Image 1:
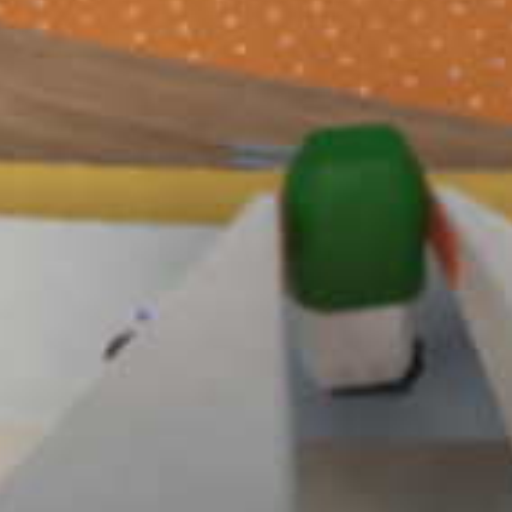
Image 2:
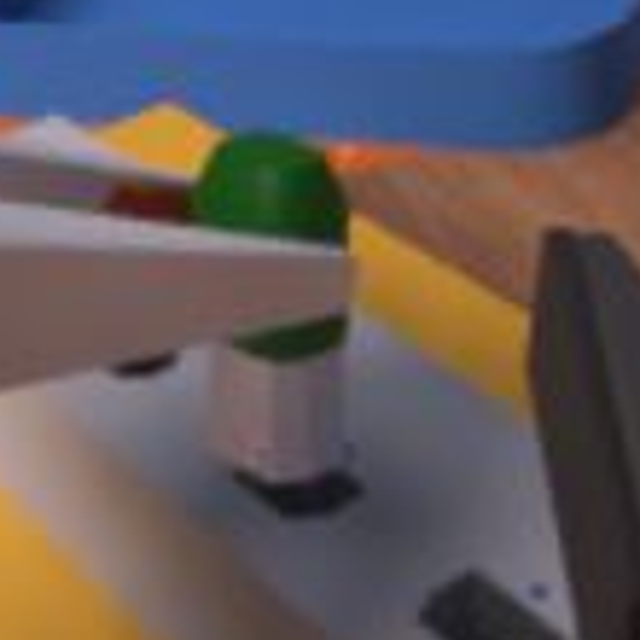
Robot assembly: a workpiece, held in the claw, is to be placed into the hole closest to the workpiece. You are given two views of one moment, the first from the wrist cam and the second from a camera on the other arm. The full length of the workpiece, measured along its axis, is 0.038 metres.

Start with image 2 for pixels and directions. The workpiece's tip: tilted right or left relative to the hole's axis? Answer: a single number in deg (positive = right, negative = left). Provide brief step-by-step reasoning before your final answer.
Tip at (268, 454)
30 mm back along its center line: (270, 219)
If it were straight, that would be at (237, 238)
The difference has a component of 34.8 px right
At about 8.94 px/mm, that's 34.8 / 8.94 = 3.9 mm
Its back end leans asin(3.9 / 30) = 7° that way, so its tip points left
=> -7
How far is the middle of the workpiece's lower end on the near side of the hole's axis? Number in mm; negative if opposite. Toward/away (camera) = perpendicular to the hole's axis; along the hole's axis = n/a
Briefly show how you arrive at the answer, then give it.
Image 2: tip at (268, 454), hole at (296, 478)
Image 1: tip at (357, 362), hole at (371, 363)
Let g be the gap along the axis, d the offset away from image 2's camera, and s the offset to the right in image 2
s ≈ -2.9 mm
In image 2 it looks 3.2 mm out along the axis: 0.8 g + 0.6 d = 3.2
In image 1 it looks -1.9 mm across the axis (right is positive): -0.92 d + 0.39 s = -1.9
Solving: g = 3.4 mm, d = 0.8 mm
=> -0.8
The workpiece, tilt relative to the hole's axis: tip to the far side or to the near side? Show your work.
Tip at (268, 454)
30 mm back along its center line: (270, 219)
If it were straight, that would be at (237, 238)
The difference has a component of 18.5 px to the far side
At about 4.44 px/mm, that's 18.5 / 4.44 = 4.2 mm
Its back end leans asin(4.2 / 30) = 8° that way, so its tip points to the near side
=> Near side
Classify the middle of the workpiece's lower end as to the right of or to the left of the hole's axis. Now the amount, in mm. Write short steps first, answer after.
Tip at (268, 454), hole at (296, 478)
Gap along the axis ≈ 3.3 mm
Pushed straight in, it lands at (271, 477)
Its miss has a component of 24.4 px left
Scale that way ≈ 8.35 px/mm
Offset = 24.4 / 8.35 = 2.9 mm
=> Left, 2.9 mm
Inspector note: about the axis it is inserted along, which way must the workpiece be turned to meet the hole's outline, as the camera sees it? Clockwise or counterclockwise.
clockwise
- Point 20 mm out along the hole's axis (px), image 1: (380, 281)
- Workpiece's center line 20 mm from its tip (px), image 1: (356, 259)
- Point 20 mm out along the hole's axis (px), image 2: (277, 339)
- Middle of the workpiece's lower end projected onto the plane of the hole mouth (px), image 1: (356, 375)
